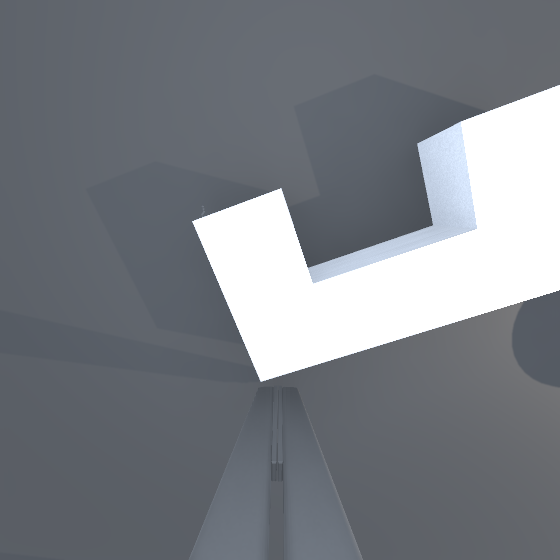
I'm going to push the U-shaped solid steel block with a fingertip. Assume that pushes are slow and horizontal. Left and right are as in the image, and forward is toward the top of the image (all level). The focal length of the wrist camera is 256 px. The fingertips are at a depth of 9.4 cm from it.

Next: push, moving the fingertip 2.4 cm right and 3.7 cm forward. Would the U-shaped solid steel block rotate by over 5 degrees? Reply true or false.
true

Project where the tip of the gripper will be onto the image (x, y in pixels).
(350, 295)

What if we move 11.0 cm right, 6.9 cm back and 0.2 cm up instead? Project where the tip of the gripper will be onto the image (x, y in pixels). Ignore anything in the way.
(535, 534)
